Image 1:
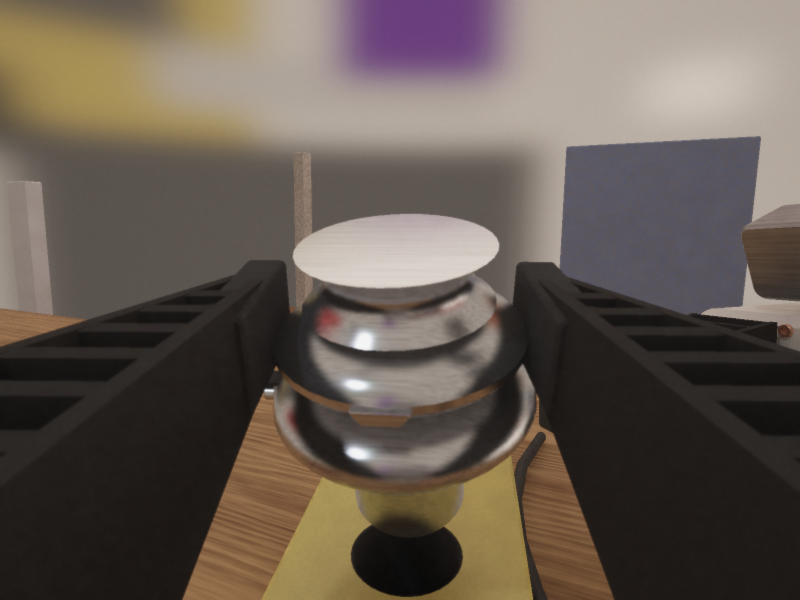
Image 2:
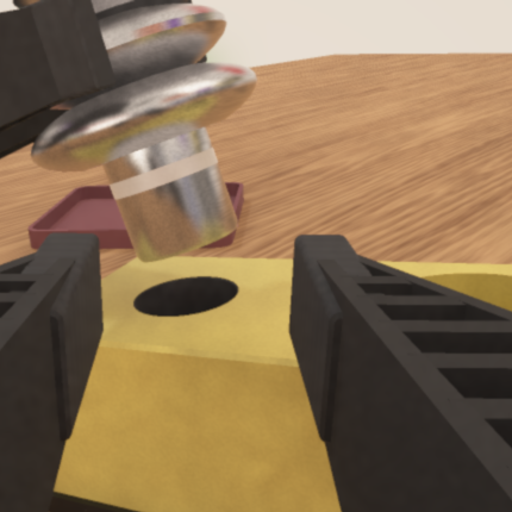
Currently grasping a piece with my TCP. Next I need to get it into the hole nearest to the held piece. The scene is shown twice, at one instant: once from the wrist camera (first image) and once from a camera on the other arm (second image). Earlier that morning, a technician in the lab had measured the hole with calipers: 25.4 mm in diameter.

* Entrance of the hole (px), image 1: (406,552)
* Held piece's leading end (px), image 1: (409,493)
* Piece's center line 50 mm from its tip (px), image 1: (399,303)
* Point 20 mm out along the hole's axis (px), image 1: (406,476)
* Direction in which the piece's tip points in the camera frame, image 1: [0.05, 0.89, 0.45]
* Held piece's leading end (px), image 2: (188,243)
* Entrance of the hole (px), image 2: (185,295)
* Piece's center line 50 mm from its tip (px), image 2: (112,32)
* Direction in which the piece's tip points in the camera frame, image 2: [0.33, 0.92, 0.20]
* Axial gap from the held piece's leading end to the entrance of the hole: 0.0135 m
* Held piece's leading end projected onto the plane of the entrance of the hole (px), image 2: (196,296)
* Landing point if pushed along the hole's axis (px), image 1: (409,542)
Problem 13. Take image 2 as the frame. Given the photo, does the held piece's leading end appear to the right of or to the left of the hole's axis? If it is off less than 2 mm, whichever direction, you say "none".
Right
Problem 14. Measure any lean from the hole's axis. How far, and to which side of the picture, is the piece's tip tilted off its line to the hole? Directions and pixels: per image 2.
11° to the right
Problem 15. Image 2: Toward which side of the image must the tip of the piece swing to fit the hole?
Left
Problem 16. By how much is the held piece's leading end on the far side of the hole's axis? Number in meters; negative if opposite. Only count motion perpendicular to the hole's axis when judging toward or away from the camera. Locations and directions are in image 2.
-0.0019
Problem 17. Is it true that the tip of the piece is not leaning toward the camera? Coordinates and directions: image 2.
No
